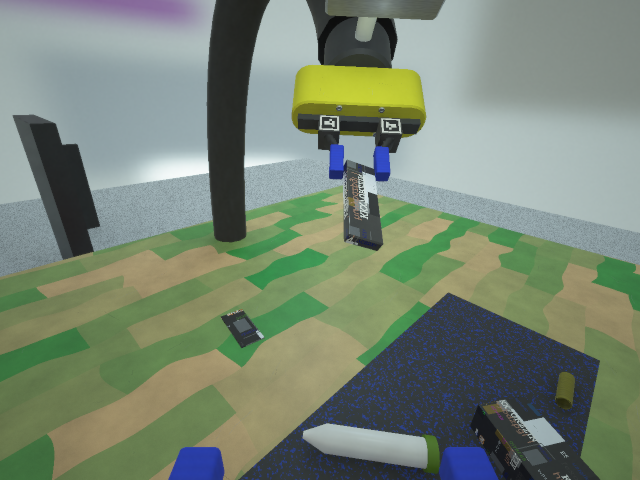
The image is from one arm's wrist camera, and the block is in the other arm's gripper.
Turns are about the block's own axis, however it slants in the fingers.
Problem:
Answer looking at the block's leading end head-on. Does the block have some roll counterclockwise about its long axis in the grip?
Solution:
No
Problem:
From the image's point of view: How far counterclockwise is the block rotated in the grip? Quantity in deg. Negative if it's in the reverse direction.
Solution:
-18
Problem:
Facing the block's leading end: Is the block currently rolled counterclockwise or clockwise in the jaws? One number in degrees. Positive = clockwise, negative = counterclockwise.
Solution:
18
